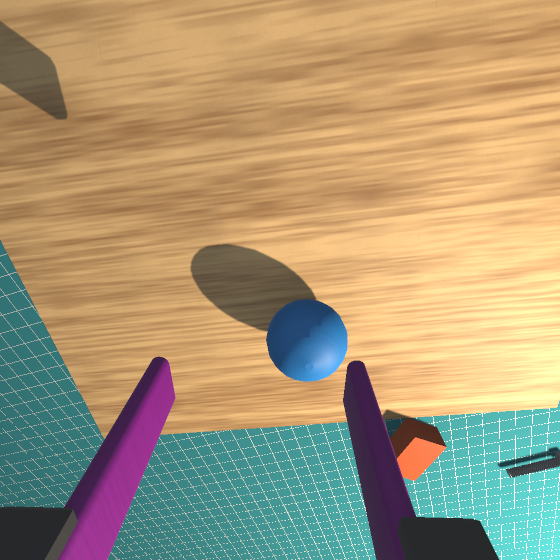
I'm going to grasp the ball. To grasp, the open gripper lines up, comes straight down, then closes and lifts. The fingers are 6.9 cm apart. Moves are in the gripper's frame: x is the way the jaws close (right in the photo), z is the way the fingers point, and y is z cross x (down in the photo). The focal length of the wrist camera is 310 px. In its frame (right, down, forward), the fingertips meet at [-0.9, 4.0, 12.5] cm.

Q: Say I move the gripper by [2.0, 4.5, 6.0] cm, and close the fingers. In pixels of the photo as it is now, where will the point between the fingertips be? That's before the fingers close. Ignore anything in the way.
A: [299, 367]

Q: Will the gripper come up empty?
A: Yes.

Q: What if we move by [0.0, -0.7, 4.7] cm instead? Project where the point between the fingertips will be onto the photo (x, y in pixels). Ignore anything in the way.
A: [265, 306]

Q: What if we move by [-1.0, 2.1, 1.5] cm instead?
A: [241, 391]
